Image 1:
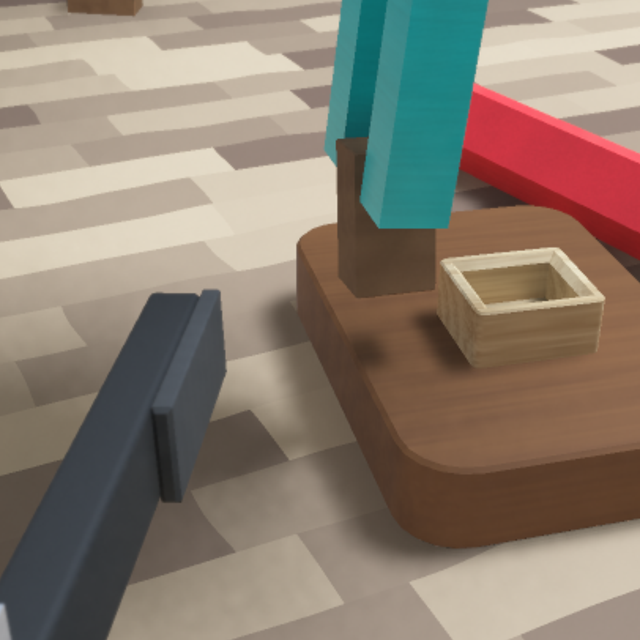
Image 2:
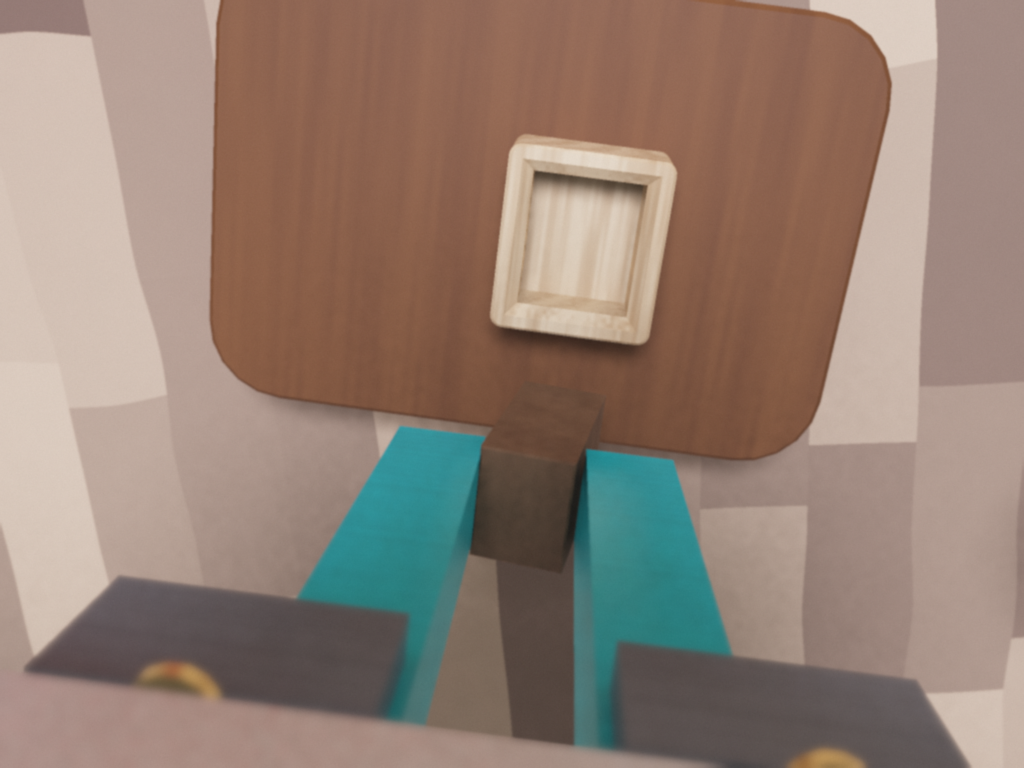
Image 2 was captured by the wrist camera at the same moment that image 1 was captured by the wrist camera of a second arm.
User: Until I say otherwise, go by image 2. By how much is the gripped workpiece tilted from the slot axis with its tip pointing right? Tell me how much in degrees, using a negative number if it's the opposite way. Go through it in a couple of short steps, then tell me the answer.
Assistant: Tip at [559, 435]
20 mm back along its center line: [531, 491]
If it were straight, that would be at [555, 496]
The difference has a component of 24.5 px left
At about 8.07 px/mm, that's 24.5 / 8.07 = 3.0 mm
Its rear end leans asin(3.0 / 20) = 9° that way, so its tip points right
Answer: 9

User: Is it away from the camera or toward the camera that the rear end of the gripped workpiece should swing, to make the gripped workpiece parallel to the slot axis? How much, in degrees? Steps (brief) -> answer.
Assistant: Tip at [559, 435]
20 mm back along its center line: [531, 491]
If it were straight, that would be at [555, 496]
The difference has a component of 2.7 px toward the camera
At about 7.32 px/mm, that's 2.7 / 7.32 = 0.4 mm
Its rear end leans asin(0.4 / 20) = 1° that way, so its tip points away from the camera
Answer: away, 1 deg

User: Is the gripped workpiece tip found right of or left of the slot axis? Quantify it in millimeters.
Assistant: left, 1.6 mm

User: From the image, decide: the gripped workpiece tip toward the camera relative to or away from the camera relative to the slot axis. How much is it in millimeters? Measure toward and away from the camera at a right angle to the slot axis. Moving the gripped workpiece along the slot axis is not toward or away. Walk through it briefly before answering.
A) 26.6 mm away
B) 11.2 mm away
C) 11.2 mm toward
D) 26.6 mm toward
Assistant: Image 2: tip at [559, 435], slot at [580, 247]
Image 1: tip at [386, 284], slot at [521, 278]
Let g be the gap along the axis, d the offset away from image 2's camera, and s the offset to the right in image 2
s ≈ -1.6 mm
In image 2 it looks 26.5 mm out along the axis: 0.21 g + 0.98 d + 0.03 s = 26.5
In image 1 it looks -3.6 mm out along the axis: 0.89 g - 0.23 d - 0.4 s = -3.6
Solving: g = 2.1 mm, d = 26.6 mm
Answer: A
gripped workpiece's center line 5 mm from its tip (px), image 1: [386, 258]
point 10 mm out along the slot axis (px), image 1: [526, 229]
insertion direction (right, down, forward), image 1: [-0.05, 0.86, 0.50]
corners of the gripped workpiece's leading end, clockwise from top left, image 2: [525, 380], [606, 394], [592, 489], [514, 474]
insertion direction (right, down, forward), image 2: [0.07, -0.33, 0.94]
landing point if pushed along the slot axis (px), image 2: [559, 429]
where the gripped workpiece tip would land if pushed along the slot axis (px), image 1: [385, 295]
